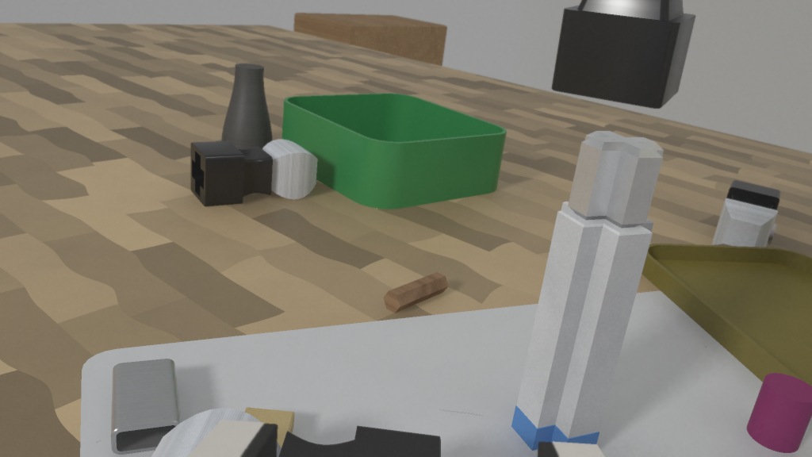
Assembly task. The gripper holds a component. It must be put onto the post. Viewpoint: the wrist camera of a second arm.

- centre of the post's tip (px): x=624, y=139
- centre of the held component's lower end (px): x=616, y=90
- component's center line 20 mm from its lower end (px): x=629, y=21
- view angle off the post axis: 79°
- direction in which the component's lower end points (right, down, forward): [-0.07, 0.91, 0.41]
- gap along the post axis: 13 mm
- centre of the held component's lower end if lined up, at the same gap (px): x=634, y=96
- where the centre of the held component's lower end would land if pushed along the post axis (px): x=606, y=132

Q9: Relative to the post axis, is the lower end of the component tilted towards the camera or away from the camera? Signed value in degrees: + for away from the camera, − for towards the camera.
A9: 3

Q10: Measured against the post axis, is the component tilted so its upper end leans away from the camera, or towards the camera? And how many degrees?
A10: towards, 3°

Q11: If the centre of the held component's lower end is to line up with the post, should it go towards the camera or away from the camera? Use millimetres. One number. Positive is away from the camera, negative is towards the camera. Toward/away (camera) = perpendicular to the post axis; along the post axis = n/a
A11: -6

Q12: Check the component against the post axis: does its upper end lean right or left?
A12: left

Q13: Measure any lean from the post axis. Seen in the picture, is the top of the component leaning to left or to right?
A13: left
